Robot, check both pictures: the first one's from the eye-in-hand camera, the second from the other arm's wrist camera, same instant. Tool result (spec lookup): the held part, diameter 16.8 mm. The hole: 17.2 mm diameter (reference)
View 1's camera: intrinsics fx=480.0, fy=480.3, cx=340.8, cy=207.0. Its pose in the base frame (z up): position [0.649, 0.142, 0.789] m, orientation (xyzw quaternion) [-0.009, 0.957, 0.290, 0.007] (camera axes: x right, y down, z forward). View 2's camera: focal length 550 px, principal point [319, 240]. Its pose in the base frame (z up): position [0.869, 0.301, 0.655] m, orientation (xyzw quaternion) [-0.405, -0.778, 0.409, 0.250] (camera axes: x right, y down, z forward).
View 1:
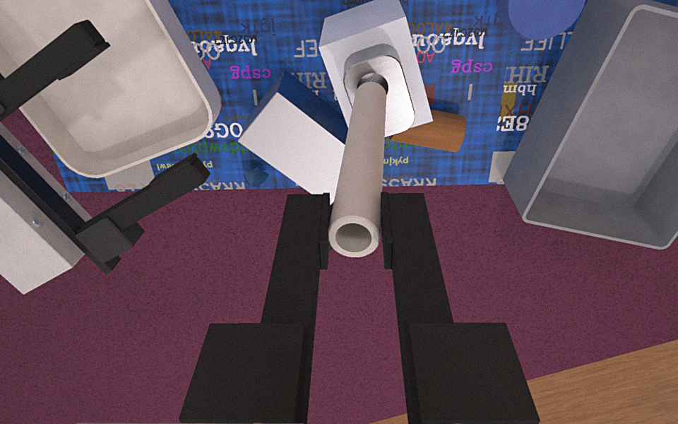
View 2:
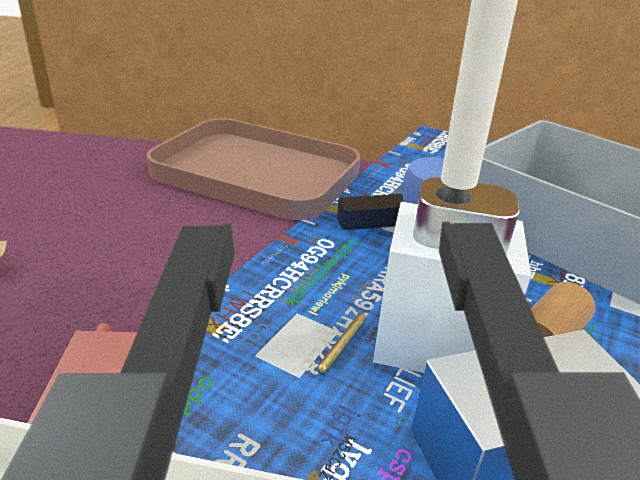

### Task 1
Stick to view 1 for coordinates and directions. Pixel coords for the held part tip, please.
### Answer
[370, 97]

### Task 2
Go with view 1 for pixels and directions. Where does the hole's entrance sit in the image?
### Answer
[372, 88]

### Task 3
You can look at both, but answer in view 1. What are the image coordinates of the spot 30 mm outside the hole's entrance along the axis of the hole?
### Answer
[374, 109]

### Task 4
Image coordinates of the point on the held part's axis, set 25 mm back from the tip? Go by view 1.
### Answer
[368, 116]

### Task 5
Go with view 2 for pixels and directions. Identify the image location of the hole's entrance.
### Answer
[453, 195]

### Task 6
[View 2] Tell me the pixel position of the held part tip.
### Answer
[458, 180]

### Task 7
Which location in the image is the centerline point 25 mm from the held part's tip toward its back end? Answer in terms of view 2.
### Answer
[468, 130]

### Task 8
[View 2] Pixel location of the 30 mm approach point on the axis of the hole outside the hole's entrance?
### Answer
[466, 136]

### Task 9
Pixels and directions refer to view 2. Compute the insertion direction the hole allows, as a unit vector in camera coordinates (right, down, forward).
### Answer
[-0.06, 0.84, 0.54]

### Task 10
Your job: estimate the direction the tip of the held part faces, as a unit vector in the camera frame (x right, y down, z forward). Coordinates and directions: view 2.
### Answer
[-0.02, 0.80, 0.60]

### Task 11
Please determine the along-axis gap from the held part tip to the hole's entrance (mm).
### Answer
9.0

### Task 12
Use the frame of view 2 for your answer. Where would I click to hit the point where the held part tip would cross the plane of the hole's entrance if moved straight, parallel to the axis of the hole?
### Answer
[455, 197]

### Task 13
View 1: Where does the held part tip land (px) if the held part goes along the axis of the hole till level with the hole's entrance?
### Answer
[370, 91]

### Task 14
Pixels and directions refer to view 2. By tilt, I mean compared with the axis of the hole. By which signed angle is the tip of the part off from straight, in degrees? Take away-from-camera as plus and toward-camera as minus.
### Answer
+4°

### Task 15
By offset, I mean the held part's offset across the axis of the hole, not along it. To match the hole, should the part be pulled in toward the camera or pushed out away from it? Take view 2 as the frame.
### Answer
Pushed out

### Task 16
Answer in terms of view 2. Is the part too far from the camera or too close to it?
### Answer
Too close to the camera, by 1.7 mm.
